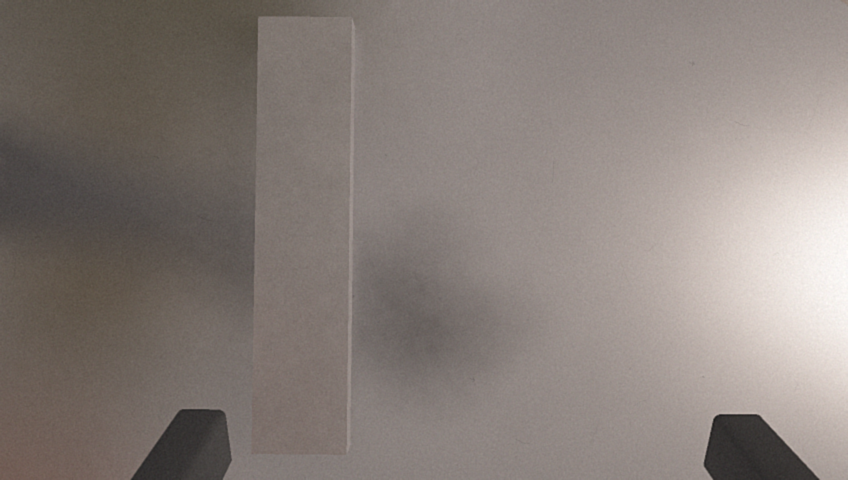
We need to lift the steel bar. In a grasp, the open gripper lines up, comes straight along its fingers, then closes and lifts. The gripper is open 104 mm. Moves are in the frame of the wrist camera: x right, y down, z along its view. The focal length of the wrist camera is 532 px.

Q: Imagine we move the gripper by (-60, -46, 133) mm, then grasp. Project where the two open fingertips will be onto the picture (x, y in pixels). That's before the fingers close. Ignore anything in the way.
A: (206, 233) and (428, 235)

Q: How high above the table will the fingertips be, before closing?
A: 10 mm

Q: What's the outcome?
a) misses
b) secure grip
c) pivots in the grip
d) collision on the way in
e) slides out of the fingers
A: b

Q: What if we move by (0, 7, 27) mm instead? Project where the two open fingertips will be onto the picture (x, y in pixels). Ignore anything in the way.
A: (266, 425) and (653, 429)
